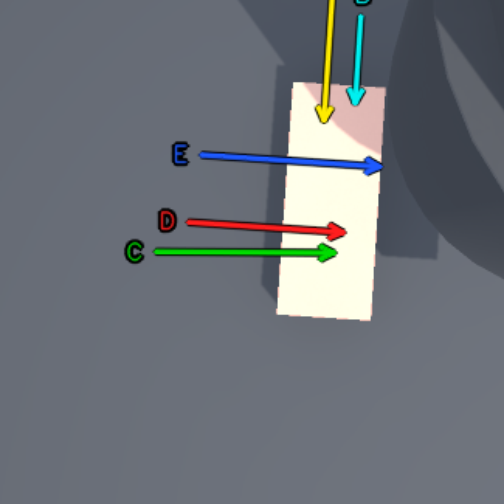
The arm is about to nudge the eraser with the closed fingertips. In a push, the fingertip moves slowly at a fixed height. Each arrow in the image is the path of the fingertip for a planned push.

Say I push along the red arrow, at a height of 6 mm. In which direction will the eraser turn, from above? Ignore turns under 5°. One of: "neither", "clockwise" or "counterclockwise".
counterclockwise
